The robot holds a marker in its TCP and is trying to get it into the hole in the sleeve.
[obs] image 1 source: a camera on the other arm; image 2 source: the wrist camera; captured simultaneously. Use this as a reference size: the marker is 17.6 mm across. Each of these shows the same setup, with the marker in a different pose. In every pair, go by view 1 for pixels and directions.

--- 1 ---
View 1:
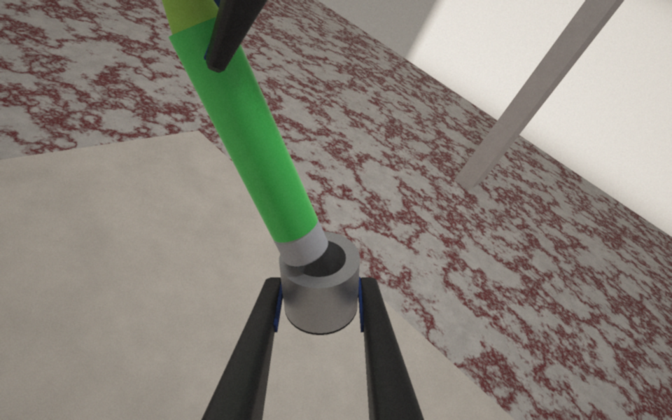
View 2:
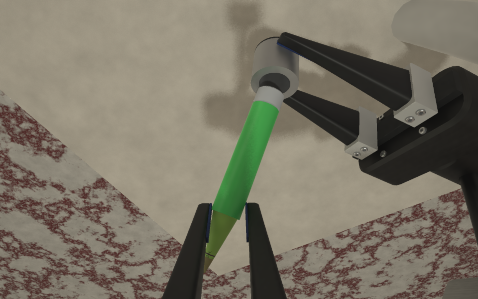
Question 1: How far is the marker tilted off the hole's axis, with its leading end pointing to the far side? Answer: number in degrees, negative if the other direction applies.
-10
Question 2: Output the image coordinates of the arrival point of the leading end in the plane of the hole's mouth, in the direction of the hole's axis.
(307, 258)
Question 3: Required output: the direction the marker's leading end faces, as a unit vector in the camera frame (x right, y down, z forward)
[0.34, 0.82, 0.46]

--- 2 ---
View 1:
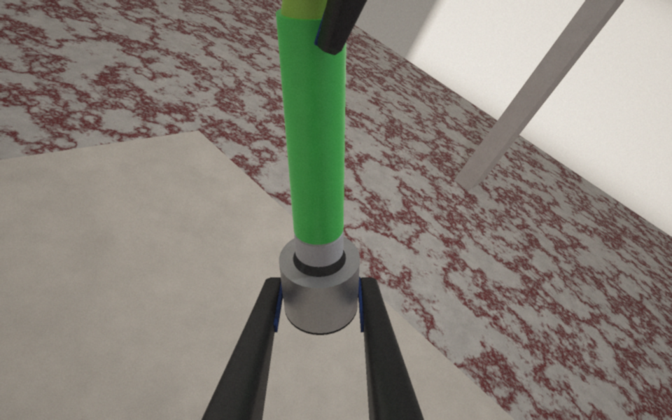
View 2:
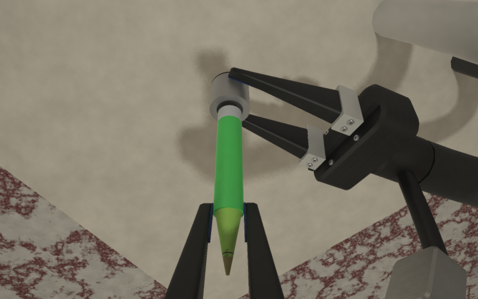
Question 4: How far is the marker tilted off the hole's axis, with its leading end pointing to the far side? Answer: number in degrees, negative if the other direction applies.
0
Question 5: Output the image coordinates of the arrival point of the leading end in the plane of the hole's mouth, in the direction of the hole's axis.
(319, 257)
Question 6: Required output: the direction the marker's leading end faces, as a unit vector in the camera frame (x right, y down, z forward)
[0.00, 0.79, 0.61]

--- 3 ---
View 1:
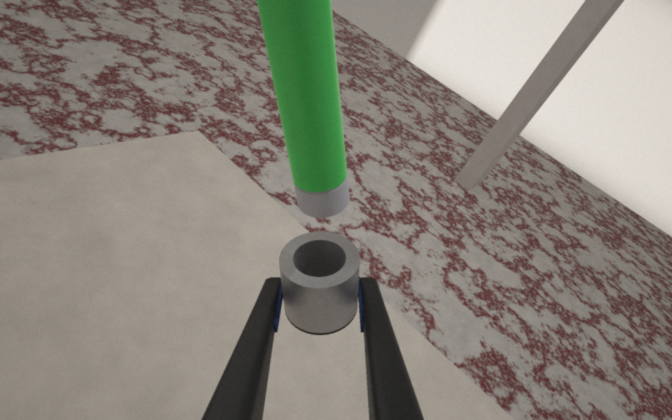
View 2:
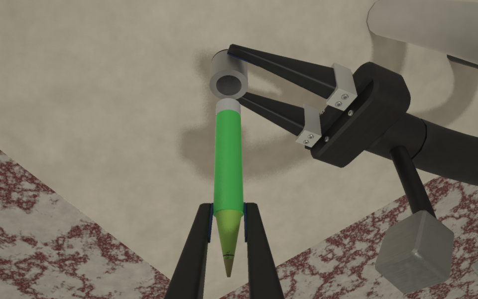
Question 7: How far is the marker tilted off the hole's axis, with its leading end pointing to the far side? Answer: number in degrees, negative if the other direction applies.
3
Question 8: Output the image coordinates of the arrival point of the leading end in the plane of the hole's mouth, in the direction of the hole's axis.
(325, 255)
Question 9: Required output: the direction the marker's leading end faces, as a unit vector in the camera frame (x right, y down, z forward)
[0.10, 0.76, 0.64]

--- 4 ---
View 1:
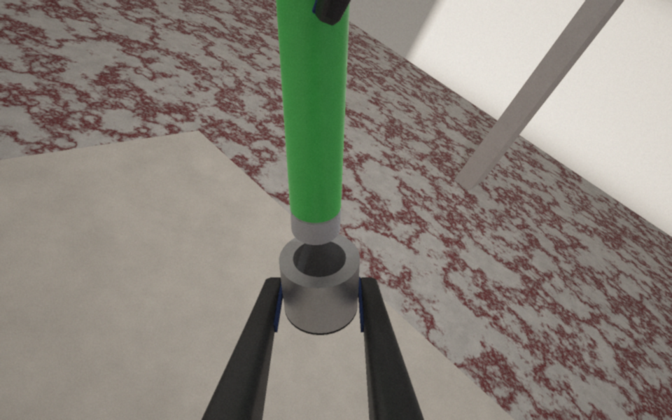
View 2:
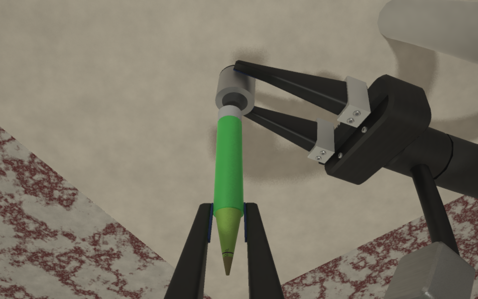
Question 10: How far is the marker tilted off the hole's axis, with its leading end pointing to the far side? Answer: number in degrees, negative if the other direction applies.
4
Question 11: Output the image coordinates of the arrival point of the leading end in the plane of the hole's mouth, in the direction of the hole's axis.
(316, 252)
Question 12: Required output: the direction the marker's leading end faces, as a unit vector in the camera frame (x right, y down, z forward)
[-0.02, 0.75, 0.66]
